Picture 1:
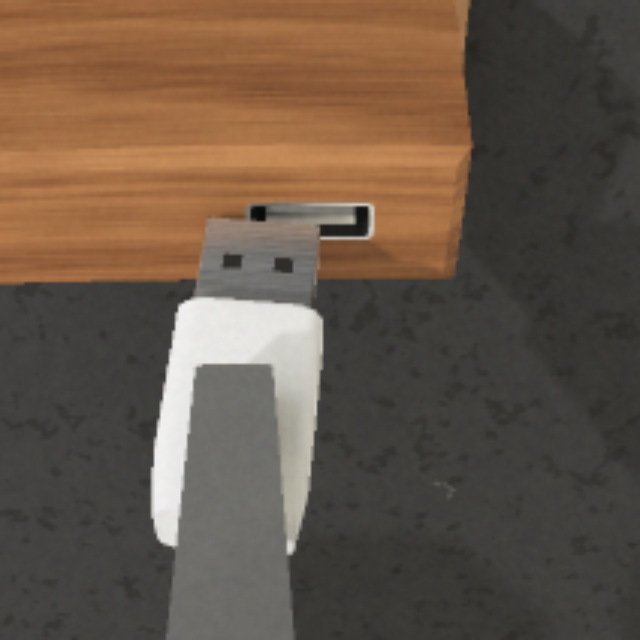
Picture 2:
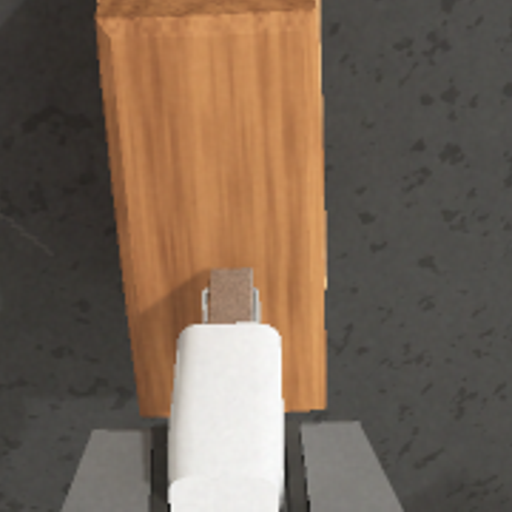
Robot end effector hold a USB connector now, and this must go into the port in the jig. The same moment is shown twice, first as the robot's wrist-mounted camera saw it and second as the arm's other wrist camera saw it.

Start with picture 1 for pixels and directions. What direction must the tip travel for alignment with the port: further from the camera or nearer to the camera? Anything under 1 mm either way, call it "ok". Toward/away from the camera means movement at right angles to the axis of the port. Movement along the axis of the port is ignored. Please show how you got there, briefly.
Picture 1: tip at (264, 232), port at (310, 221)
Picture 2: tip at (232, 308), port at (232, 329)
Let g be the gap along the axis, d the offset away from picture 1's camera, and s the offset to the right in picture 1
s ≈ -4.9 mm
In picture 1 it looks 1.2 mm out along the axis: 0.76 g + 0.64 d + 0.02 s = 1.2
In picture 2 it looks 0.1 mm across the axis (right is positive): -1.0 d - 0.01 s = 0.1
Solving: g = 1.8 mm, d = -0.1 mm
Answer: ok

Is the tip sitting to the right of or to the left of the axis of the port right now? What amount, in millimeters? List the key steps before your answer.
Tip at (264, 232), port at (310, 221)
Gap along the axis ≈ 1.7 mm
Pushed straight in, it lands at (264, 220)
Its miss has a component of 45.5 px to the left
Scale that way ≈ 9.31 px/mm
Offset = 45.5 / 9.31 = 4.9 mm
Answer: Left, 4.9 mm

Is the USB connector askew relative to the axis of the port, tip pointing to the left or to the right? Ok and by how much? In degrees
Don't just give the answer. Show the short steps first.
Tip at (264, 232)
10 mm back along its center line: (253, 310)
If it were straight, that would be at (262, 308)
The difference has a component of 8.5 px to the left
At about 9.79 px/mm, that's 8.5 / 9.79 = 0.9 mm
Its tail end leans asin(0.9 / 10) = 5° that way, so its tip points to the right
Answer: Right, 5 deg
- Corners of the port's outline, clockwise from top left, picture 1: (249, 205), (369, 205), (368, 236), (252, 237)
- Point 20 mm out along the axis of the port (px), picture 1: (310, 377)
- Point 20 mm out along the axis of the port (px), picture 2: (236, 451)
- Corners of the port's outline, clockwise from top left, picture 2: (205, 290), (254, 288), (258, 365), (212, 367)
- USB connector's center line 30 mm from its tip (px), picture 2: (226, 488)
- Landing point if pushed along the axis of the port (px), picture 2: (232, 299)
